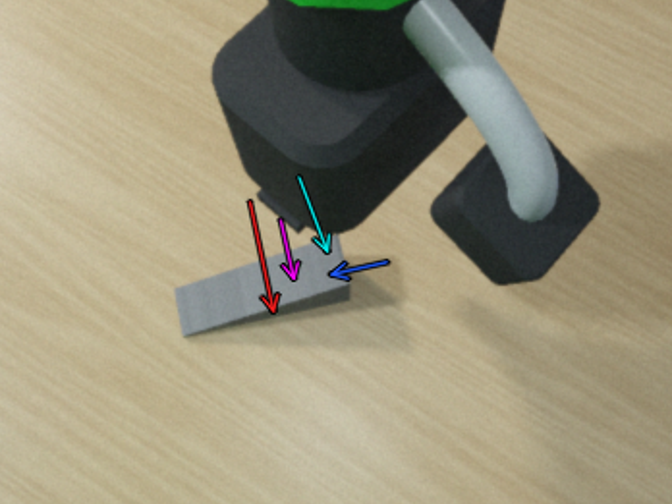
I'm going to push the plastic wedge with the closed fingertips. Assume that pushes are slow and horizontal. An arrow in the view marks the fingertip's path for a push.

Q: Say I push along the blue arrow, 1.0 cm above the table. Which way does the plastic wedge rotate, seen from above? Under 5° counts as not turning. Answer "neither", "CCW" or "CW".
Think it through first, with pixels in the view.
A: The push goes from (387, 262) to (331, 274).
In the view, it goes mostly left.
The center of mass is at (283, 284).
The push's line passes through the center of mass.
Pushing left, through the center of mass, slides it with almost no turn.
Answer: neither
